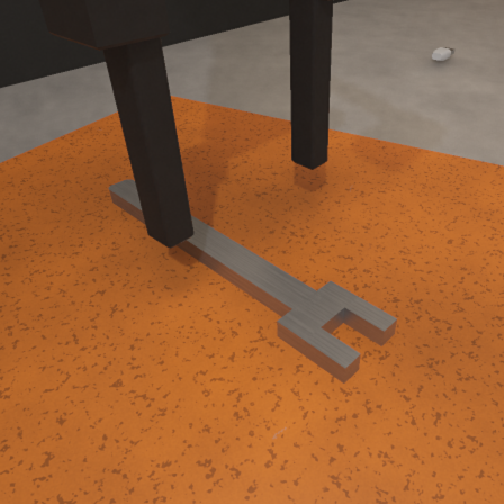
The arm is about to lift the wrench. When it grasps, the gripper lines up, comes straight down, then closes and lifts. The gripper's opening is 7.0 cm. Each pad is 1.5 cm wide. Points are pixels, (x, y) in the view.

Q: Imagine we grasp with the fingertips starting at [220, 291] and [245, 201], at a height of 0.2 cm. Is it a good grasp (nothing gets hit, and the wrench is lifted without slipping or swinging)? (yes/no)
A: yes
